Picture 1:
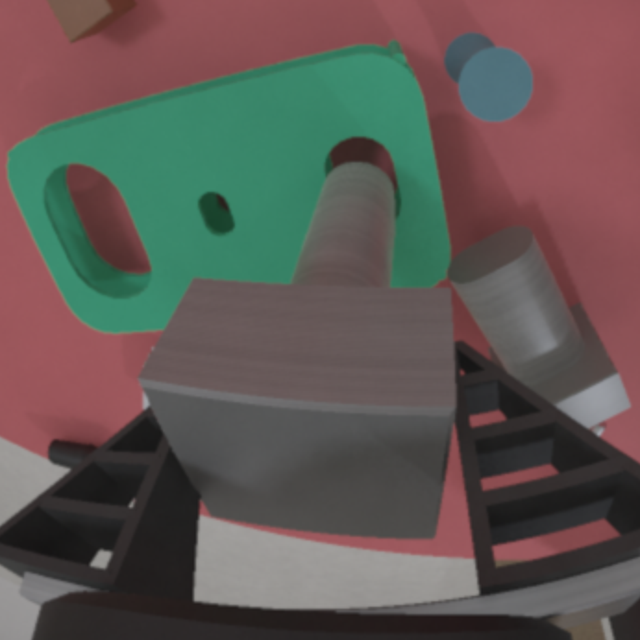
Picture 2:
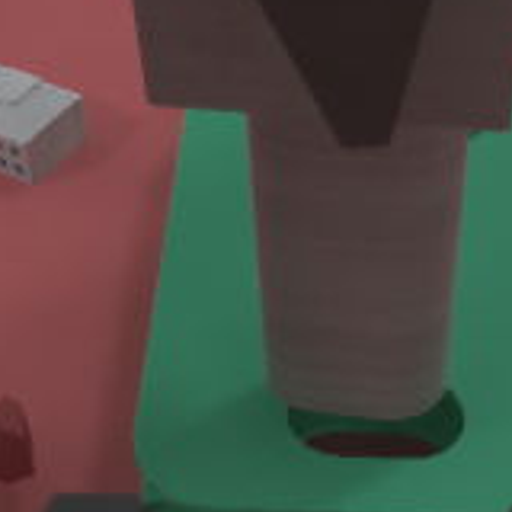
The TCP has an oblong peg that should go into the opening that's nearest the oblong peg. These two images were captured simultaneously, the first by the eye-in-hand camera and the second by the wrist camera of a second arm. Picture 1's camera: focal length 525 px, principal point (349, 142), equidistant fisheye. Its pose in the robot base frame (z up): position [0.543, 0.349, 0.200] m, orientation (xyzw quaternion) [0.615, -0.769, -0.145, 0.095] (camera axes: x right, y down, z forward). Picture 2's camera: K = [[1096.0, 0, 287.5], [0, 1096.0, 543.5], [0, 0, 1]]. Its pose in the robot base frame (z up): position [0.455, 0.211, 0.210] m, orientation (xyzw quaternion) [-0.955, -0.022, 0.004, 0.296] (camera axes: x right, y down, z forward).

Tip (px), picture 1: (359, 211)
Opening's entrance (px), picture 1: (363, 186)
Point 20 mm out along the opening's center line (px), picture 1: (363, 213)
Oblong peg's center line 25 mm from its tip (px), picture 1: (350, 255)
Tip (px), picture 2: (355, 375)
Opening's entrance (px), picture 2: (375, 414)
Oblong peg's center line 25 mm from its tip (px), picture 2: (355, 275)
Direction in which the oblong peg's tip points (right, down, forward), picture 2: [0.04, 0.65, 0.76]
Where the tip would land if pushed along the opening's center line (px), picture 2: (353, 404)
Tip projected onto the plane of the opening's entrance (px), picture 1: (359, 200)
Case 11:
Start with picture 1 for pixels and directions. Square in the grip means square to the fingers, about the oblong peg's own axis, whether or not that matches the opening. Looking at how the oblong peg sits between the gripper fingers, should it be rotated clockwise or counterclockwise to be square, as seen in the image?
Counterclockwise
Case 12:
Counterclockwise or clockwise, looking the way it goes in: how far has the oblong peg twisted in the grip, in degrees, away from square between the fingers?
clockwise, 10 degrees
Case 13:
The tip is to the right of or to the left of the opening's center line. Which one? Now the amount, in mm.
1.2 mm left
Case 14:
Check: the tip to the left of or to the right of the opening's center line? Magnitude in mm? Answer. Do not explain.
1.2 mm left
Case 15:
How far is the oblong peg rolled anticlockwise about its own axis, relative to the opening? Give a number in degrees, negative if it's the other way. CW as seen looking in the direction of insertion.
-10
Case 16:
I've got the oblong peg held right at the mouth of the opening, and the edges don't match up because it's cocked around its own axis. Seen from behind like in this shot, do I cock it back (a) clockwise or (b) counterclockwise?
b
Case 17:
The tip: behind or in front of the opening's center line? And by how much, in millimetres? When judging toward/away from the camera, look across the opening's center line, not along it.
5.3 mm behind
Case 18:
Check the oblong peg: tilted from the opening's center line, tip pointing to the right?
Yes
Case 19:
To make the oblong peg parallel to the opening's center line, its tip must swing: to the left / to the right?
Left
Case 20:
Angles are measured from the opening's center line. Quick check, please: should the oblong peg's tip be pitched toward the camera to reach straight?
No
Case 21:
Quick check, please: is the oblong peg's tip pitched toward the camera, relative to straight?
Yes
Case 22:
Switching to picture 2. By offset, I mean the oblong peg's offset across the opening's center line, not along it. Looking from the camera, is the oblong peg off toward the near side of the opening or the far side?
Far side
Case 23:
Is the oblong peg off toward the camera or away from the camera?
away from the camera
